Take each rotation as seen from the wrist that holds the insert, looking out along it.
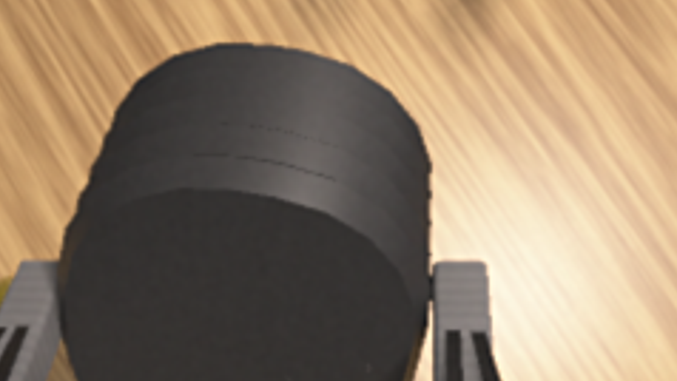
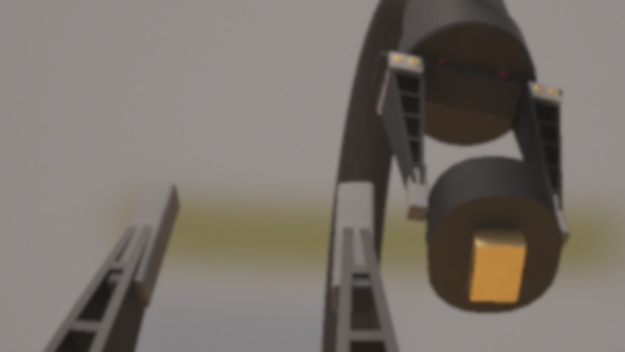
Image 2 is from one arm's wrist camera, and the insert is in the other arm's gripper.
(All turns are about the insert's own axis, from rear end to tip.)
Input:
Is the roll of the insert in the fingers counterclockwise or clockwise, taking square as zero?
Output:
Clockwise
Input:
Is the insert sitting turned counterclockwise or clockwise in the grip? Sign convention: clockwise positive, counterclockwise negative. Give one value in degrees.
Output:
+12
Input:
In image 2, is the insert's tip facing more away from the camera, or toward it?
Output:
Toward
